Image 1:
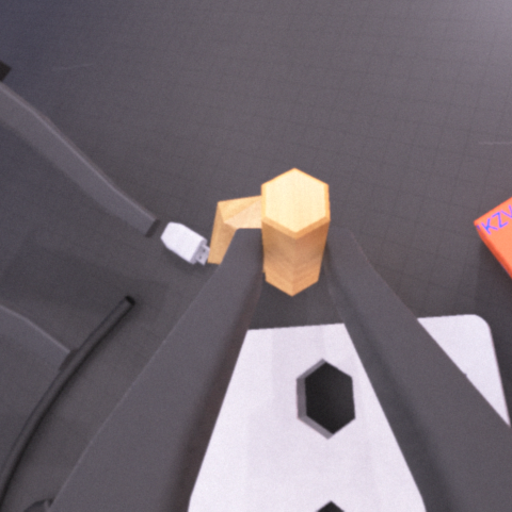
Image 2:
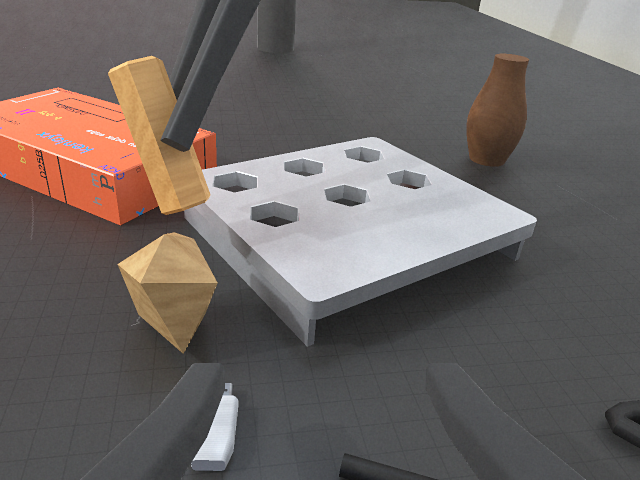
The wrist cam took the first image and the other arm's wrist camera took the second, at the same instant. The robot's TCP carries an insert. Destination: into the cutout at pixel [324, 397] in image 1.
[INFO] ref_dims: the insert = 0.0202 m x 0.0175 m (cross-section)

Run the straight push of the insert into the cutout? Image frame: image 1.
No. Tilt the insert's back end 12 degrees toward the bottom of the picture and 25 degrees further from the camera, pivoting on its tip. Shift the insert 3.95 cm toward the bottom of the picture and 1.01 cm nearer to the camera. Then push it straight in.
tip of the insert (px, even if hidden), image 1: (291, 267)
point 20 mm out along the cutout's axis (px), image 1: (299, 401)
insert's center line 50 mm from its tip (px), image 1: (294, 206)
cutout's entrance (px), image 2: (274, 213)
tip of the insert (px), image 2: (187, 206)
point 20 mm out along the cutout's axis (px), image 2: (276, 170)
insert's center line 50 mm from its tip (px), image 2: (138, 73)
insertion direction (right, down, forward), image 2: [-0.06, 0.85, 0.52]
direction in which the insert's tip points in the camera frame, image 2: [0.30, 0.93, 0.24]
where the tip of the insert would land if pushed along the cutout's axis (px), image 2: (189, 240)
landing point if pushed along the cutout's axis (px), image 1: (307, 273)
